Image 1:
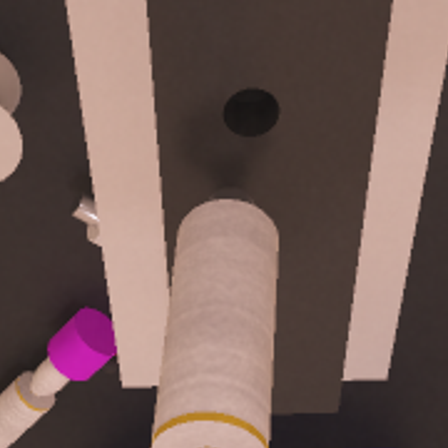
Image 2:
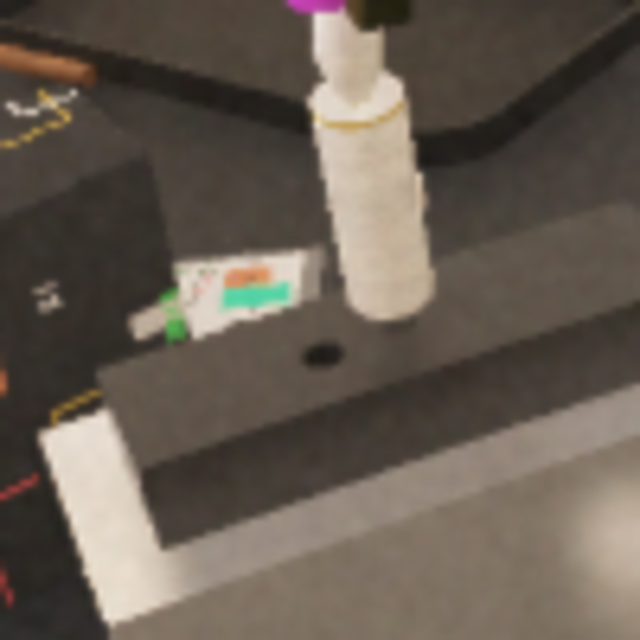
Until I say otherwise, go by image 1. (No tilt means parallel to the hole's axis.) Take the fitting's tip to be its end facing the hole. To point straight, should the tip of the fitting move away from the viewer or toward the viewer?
toward
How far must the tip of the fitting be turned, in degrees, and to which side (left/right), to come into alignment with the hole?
5 degrees, left
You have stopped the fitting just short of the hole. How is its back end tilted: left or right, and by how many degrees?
Left, 5°
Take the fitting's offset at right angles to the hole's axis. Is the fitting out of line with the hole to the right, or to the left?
left
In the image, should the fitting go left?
No
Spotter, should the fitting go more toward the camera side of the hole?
Yes
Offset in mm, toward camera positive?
-10.9 mm
